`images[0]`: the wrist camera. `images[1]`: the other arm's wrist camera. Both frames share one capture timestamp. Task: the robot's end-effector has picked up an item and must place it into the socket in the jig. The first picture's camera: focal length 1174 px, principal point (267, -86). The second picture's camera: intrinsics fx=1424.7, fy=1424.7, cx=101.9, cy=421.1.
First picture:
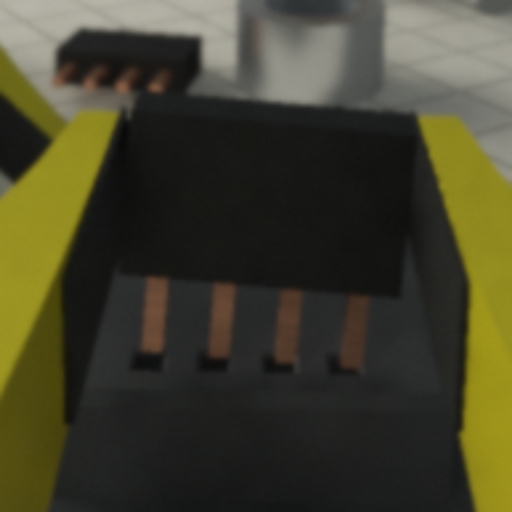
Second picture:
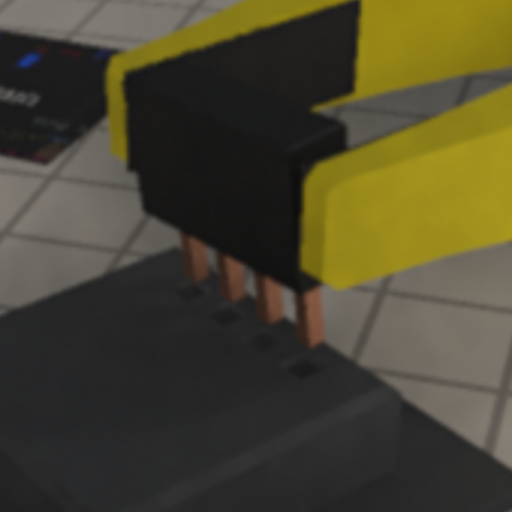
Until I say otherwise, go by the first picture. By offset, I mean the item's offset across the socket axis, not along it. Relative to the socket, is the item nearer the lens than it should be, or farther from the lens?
Nearer
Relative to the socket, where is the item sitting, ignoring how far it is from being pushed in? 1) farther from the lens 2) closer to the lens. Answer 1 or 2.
2
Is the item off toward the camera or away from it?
toward
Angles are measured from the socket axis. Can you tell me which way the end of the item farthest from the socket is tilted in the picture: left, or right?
Right
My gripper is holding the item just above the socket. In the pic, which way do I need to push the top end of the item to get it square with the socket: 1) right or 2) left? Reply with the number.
2
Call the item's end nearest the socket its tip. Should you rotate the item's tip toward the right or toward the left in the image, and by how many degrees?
Toward the right, 4°
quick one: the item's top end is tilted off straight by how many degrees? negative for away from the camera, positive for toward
-6°
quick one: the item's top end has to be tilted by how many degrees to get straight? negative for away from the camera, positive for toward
+6°
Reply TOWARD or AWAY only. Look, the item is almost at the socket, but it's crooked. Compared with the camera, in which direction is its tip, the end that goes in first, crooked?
TOWARD
